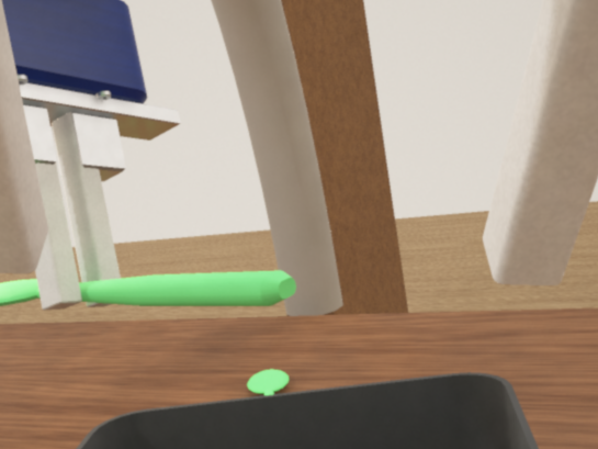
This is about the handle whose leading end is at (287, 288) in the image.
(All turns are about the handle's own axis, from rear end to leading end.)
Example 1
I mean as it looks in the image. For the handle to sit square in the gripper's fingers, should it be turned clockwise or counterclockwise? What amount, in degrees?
clockwise, 15°
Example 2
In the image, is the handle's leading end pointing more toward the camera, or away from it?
toward
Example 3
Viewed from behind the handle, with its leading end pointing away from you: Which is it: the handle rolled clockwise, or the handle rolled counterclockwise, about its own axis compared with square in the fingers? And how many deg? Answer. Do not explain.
clockwise, 15°
